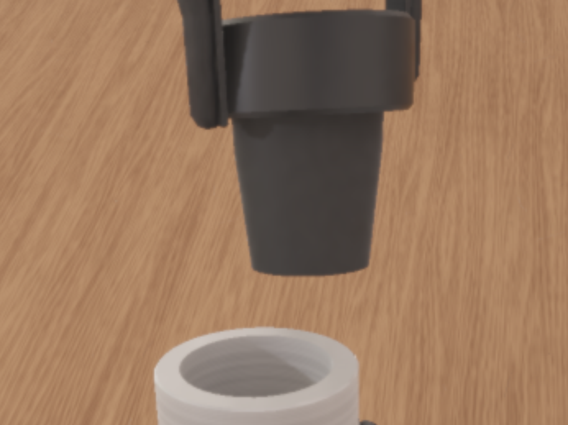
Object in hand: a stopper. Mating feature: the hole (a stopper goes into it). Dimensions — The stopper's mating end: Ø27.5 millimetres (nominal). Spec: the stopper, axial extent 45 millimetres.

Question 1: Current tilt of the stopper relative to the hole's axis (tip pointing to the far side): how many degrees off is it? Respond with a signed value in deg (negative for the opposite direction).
-7
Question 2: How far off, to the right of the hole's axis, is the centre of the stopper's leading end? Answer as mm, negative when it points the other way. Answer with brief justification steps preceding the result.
Tip at [309, 265], hole at [255, 363]
Gap along the axis ≈ 12.8 mm
Pushed straight in, it lands at [311, 327]
Its miss has a component of 56.5 px right
Scale that way ≈ 5.3 px/mm
Offset = 56.5 / 5.3 = 10.7 mm
So: 10.7
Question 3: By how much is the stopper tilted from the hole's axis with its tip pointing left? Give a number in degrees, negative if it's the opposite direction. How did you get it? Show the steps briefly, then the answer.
Tip at [309, 265]
30 mm back along its center line: [306, 105]
If it were straight, that would be at [306, 106]
The difference has a component of 0.9 px right
At about 5.51 px/mm, that's 0.9 / 5.51 = 0.2 mm
Its tail end leans asin(0.2 / 30) = 0° that way
So: 0
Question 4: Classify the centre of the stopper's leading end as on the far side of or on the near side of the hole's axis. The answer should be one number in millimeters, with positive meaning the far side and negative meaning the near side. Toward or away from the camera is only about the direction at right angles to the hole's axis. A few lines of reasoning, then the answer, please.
Tip at [309, 265], hole at [255, 363]
Gap along the axis ≈ 12.8 mm
Pushed straight in, it lands at [311, 327]
Its miss has a component of 34.7 px to the far side
Scale that way ≈ 2.01 px/mm
Offset = 34.7 / 2.01 = 17.3 mm
So: 17.3
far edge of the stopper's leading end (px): [307, 255]
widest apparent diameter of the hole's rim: 154 px
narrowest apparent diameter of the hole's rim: 62 px
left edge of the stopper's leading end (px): [251, 267]
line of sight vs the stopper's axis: 79 deg
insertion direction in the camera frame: [0.06, 0.93, 0.35]
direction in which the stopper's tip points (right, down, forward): [0.05, 0.97, 0.24]
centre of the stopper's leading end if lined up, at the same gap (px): [252, 296]
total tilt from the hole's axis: 7 deg
